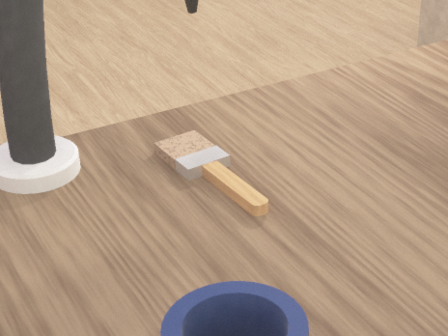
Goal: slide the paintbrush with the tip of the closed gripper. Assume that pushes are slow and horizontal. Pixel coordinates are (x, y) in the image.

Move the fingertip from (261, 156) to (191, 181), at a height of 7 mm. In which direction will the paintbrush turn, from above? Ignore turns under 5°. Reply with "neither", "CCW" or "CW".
CW
